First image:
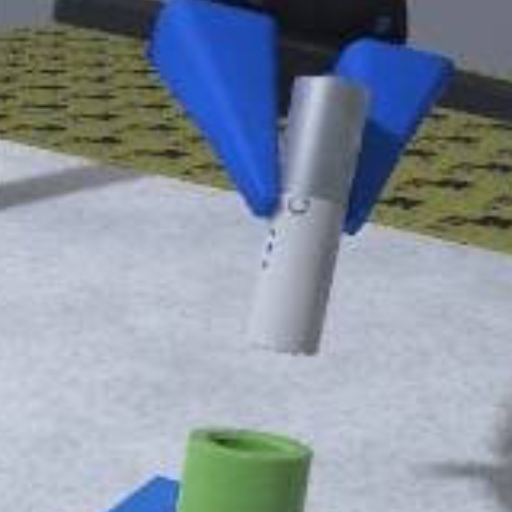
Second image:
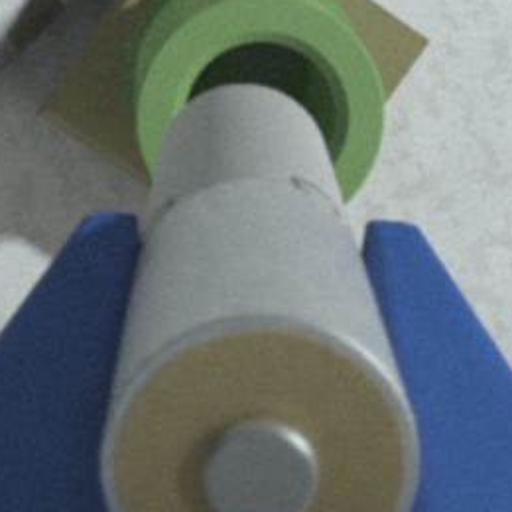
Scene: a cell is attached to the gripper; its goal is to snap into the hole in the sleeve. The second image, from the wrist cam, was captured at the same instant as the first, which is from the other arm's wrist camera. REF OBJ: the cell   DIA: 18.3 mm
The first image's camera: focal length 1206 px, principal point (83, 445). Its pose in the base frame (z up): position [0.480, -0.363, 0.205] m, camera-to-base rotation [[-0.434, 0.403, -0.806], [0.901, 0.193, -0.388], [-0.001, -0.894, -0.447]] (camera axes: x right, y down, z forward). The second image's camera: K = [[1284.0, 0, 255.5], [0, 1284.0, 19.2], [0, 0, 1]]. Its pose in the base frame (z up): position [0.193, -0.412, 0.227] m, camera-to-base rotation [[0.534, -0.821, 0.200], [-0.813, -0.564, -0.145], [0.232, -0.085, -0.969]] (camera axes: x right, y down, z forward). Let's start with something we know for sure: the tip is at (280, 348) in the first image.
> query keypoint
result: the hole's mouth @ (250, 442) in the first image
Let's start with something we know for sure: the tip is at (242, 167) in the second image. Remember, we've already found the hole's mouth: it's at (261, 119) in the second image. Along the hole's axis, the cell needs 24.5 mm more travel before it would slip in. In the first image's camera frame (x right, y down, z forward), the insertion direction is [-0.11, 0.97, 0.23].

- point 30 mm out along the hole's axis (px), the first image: (267, 325)
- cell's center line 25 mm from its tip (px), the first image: (300, 249)
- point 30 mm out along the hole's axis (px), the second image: (287, 178)
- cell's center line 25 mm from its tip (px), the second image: (246, 242)
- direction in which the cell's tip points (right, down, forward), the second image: [-0.03, -0.15, 0.99]
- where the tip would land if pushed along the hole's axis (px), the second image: (227, 119)
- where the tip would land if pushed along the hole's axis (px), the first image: (266, 443)

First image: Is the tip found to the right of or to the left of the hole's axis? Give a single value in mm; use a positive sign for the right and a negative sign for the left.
4.0

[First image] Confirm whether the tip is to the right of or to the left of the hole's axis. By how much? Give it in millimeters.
4.0 mm right

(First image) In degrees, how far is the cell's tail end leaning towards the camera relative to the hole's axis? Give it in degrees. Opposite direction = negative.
-2

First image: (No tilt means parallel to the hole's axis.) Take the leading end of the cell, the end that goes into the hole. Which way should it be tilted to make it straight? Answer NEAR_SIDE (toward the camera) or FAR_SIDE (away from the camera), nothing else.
FAR_SIDE

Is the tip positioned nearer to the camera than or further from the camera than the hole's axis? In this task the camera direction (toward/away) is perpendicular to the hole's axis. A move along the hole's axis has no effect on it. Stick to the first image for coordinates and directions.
further

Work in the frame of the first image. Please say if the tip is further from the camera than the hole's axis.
yes

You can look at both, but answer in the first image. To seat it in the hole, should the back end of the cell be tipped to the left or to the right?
left
